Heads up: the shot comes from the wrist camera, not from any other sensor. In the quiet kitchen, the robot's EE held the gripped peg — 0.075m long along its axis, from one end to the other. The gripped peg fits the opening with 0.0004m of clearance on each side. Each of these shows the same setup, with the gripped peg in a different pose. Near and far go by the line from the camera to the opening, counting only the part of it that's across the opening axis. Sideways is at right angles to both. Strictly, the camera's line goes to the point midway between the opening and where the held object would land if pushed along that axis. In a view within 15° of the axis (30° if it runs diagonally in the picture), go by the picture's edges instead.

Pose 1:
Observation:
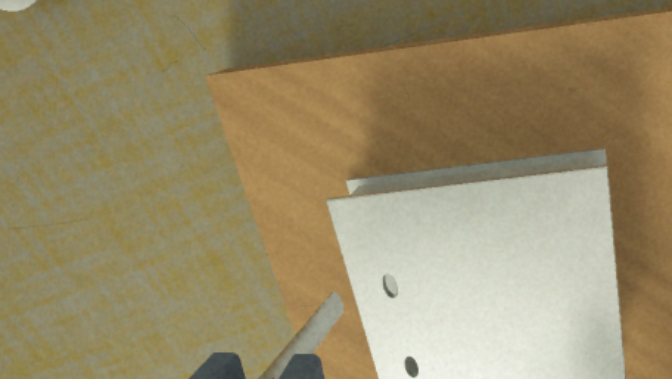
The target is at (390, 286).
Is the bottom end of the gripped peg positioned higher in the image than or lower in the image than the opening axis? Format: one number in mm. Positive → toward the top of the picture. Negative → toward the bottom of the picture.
4.6
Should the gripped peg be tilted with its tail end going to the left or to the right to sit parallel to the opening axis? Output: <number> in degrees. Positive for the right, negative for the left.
0
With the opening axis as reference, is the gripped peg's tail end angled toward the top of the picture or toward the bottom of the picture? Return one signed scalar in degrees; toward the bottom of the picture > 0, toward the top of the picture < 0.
-3
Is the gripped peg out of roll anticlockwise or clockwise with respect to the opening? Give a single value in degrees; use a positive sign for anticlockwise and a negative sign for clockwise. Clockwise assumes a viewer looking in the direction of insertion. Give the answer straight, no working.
1
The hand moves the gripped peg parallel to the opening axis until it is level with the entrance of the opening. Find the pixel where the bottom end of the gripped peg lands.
(358, 271)

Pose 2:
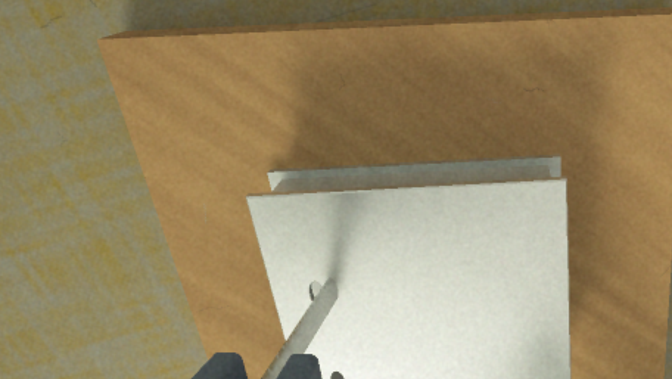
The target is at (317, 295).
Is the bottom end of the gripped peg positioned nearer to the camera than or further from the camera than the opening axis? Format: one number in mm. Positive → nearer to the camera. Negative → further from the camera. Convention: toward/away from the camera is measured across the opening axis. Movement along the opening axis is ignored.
3.5
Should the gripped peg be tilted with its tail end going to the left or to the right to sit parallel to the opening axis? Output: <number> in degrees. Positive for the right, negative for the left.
5
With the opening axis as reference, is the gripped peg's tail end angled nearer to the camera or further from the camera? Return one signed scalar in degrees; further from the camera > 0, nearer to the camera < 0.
3
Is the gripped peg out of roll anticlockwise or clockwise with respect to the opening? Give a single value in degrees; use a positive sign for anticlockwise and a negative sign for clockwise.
-3
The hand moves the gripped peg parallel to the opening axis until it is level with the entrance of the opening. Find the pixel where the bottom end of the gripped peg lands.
(332, 289)

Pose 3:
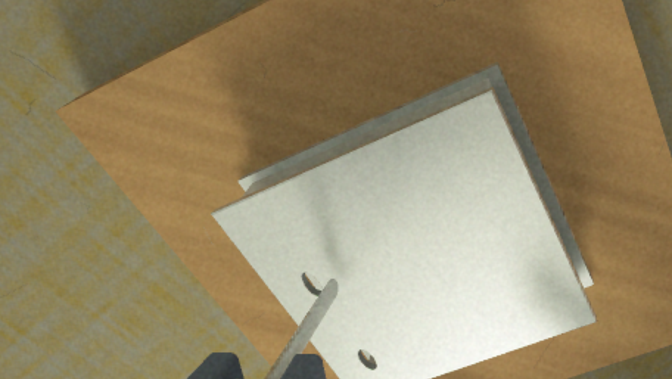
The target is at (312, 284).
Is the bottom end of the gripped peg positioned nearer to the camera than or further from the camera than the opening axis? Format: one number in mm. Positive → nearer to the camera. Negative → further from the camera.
5.1
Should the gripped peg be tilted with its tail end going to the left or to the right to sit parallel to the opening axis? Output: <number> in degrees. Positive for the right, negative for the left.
4
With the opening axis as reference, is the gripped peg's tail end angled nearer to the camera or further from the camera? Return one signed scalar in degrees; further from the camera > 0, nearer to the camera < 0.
-4
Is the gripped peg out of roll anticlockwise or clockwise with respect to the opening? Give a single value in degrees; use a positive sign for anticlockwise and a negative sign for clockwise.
-41
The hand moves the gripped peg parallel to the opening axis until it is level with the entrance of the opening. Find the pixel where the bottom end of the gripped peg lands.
(336, 279)

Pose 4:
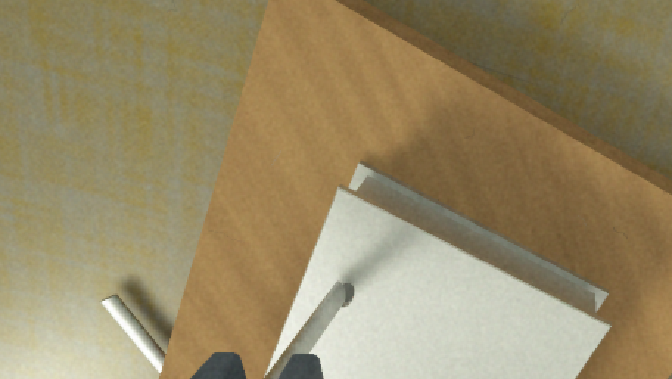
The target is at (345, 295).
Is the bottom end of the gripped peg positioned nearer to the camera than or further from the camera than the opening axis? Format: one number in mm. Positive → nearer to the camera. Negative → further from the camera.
1.1
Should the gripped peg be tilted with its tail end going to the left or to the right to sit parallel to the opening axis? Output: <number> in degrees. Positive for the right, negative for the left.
2
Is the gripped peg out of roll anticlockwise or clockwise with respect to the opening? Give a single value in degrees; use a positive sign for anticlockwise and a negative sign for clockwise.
25
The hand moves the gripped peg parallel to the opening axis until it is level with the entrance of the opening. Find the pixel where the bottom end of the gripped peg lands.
(341, 289)

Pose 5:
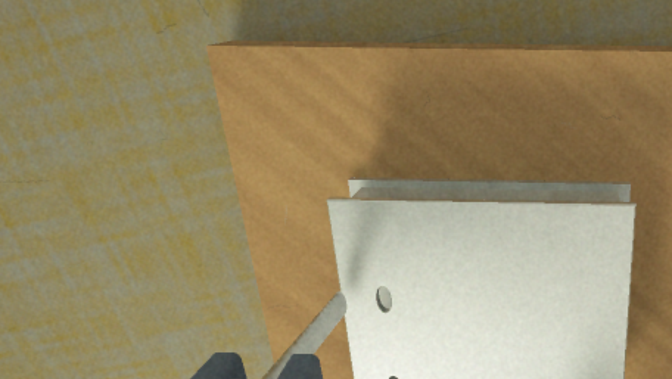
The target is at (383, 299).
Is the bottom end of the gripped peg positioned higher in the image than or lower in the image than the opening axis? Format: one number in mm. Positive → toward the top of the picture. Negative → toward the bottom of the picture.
1.1
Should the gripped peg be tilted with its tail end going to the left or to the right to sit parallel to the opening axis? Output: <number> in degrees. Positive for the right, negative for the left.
2
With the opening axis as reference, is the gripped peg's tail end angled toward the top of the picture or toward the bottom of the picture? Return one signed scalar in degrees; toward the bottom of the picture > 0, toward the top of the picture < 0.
-1
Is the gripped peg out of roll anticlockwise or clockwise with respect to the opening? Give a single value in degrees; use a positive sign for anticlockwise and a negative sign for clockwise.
0
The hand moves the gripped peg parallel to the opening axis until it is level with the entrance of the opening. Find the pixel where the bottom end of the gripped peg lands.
(346, 295)

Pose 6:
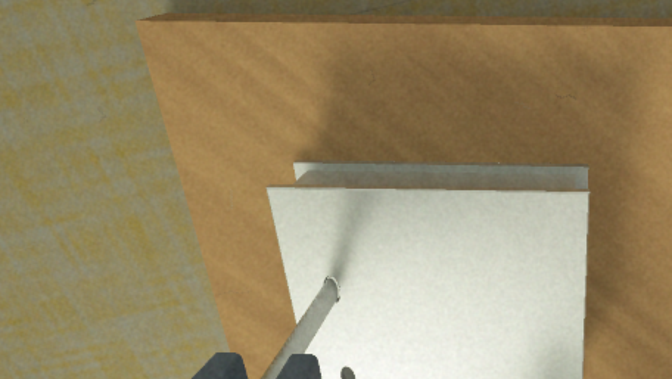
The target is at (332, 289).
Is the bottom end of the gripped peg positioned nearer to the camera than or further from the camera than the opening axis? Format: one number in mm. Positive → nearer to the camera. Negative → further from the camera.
0.0
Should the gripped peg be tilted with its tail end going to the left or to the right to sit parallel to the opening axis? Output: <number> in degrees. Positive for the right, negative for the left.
0
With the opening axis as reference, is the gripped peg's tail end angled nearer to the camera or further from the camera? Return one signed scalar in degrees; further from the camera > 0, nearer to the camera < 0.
0
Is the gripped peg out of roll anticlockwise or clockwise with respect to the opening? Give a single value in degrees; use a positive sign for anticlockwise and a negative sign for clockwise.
0
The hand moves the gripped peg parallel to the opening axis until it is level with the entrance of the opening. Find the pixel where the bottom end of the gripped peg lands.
(332, 289)

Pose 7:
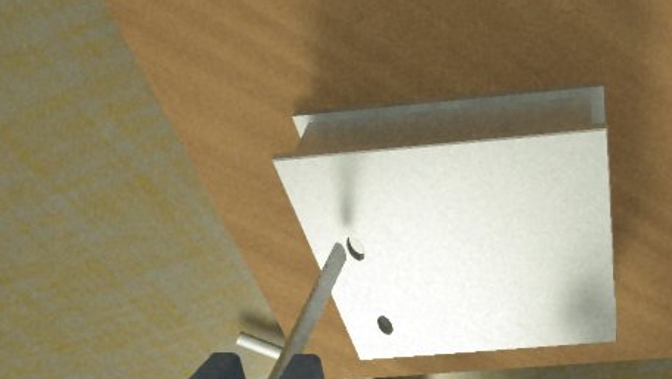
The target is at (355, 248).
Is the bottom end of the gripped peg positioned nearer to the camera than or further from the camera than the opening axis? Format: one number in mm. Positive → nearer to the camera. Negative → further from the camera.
1.5
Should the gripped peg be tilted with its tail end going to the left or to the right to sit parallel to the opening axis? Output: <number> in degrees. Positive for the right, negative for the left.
5
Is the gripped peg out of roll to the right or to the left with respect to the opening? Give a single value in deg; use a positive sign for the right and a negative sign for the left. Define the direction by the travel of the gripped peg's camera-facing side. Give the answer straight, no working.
10
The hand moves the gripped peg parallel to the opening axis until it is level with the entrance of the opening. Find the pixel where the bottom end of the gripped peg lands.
(343, 240)

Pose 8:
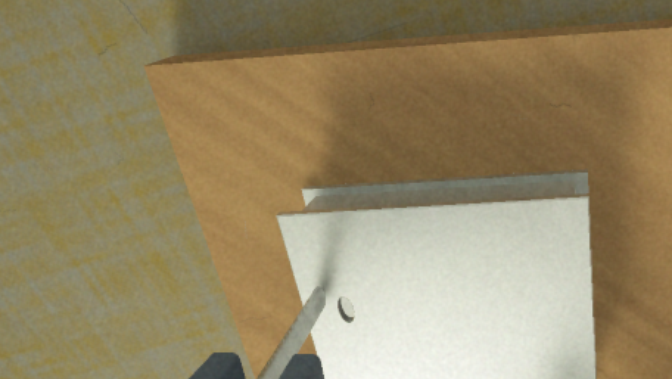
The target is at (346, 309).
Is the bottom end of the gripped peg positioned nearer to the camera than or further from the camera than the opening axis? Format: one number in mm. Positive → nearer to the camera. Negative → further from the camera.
0.2
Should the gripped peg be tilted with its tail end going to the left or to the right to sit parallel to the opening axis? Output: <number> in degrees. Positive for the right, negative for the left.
-1
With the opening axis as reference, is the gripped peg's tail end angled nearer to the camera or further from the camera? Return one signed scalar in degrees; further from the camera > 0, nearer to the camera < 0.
-4
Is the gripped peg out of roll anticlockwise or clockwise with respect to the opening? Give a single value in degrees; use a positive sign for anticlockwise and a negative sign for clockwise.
-8
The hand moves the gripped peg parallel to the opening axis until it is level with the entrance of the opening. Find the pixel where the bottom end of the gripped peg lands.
(321, 294)
